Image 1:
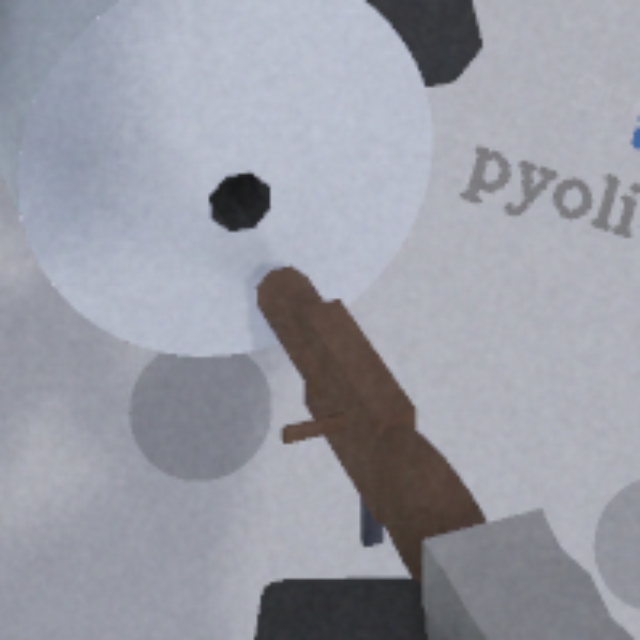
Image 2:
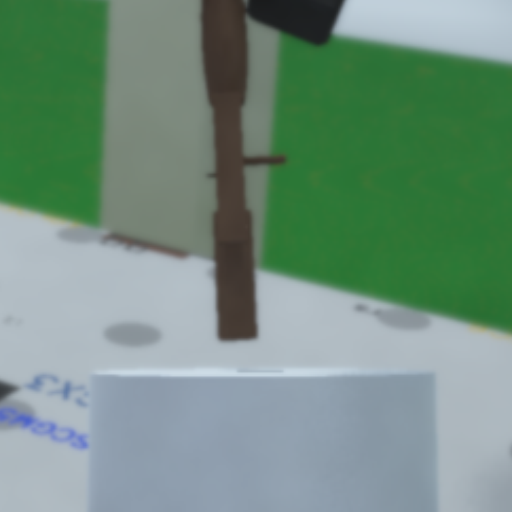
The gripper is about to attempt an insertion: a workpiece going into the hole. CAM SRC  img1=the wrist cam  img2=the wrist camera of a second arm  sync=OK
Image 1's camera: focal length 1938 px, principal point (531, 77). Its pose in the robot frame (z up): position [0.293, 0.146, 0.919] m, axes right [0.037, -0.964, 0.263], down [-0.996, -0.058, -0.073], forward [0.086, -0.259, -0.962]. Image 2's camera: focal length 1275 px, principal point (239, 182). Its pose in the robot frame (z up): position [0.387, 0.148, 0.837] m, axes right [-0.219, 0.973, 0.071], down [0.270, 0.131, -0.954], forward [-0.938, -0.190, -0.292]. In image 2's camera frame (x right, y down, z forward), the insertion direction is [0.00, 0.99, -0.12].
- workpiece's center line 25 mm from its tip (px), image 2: (225, 56)
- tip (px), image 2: (238, 339)
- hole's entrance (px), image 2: (258, 371)
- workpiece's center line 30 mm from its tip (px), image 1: (461, 566)
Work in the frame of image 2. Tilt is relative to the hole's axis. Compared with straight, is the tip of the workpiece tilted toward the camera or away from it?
The tip is tilted 4° toward the camera.
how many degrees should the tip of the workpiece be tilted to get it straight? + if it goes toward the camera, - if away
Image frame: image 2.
-4°
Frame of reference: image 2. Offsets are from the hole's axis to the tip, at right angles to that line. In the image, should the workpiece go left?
No
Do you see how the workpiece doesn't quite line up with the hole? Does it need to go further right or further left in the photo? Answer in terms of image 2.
It needs to go further right.
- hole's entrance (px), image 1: (240, 202)
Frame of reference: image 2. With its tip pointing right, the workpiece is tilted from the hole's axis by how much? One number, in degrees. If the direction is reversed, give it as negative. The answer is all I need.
3
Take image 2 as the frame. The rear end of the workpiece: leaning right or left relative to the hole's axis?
left
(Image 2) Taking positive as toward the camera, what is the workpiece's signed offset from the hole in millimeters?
-5 mm
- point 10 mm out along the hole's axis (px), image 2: (258, 246)
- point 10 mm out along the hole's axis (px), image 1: (281, 265)
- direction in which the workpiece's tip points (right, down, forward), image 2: [0.05, 0.98, -0.20]
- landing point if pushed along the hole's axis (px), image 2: (238, 369)
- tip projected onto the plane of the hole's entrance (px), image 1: (271, 273)
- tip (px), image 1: (281, 289)
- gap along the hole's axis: 3 mm
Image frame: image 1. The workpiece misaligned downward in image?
Yes
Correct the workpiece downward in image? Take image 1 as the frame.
No
